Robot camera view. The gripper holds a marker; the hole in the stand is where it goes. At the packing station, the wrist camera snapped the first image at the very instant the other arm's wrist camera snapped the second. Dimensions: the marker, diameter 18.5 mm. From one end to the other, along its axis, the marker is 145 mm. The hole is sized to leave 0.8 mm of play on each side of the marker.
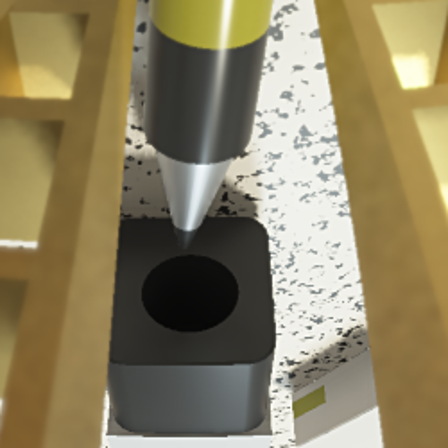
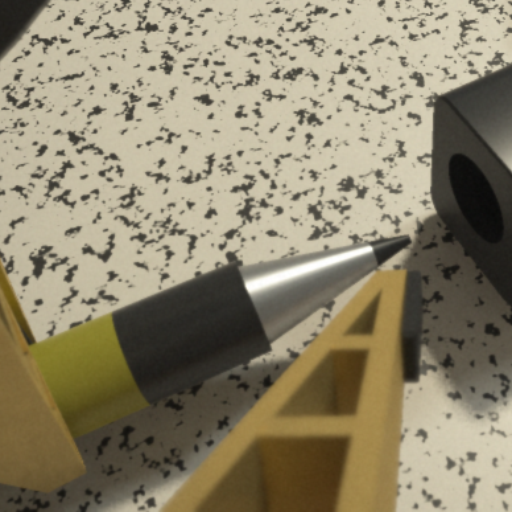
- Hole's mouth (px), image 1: [190, 292]
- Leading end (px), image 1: [183, 245]
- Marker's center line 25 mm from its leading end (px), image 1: [194, 158]
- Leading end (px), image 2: [409, 238]
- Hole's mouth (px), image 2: [475, 198]
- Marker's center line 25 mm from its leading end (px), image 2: [292, 289]
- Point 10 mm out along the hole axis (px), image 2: [433, 219]
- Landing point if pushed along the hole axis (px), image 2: [477, 205]
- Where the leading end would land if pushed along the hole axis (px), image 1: [185, 288]

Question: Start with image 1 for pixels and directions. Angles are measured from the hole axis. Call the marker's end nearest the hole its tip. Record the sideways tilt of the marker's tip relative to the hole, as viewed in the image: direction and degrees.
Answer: Left, 6°

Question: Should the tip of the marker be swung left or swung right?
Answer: It should be swung right.

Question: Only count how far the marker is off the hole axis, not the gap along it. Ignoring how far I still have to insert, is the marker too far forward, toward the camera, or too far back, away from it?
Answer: It's too far back.

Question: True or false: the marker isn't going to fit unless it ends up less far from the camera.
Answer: True

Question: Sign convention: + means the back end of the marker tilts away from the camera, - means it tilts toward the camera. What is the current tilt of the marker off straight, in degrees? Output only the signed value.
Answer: +3

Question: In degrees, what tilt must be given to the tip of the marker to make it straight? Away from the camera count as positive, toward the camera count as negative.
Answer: +3°
